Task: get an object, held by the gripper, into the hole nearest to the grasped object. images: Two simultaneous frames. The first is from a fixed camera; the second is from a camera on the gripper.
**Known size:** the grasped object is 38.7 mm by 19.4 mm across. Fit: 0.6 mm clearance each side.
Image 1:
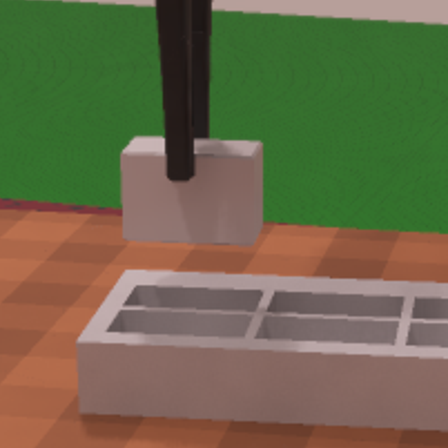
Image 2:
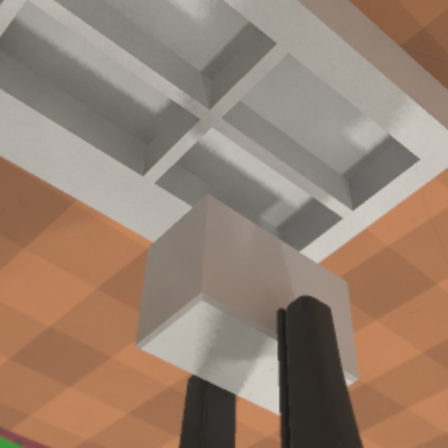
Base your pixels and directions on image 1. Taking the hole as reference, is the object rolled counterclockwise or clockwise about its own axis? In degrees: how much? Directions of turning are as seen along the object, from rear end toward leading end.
0°

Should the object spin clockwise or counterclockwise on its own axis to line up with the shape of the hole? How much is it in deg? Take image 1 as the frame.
0°
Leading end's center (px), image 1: (194,235)
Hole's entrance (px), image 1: (194,298)
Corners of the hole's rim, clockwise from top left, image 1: (136,284), (264,290), (255,311), (122,306)
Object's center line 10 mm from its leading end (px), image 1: (193,202)
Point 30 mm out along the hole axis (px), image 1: (192,201)
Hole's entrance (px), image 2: (251,201)
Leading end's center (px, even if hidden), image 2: (250,262)
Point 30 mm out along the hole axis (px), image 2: (251,299)
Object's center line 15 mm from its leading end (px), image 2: (250,317)
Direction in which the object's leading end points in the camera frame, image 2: [-0.03, -0.71, 0.70]
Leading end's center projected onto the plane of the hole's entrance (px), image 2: (250,200)
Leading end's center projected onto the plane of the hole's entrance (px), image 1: (195,298)
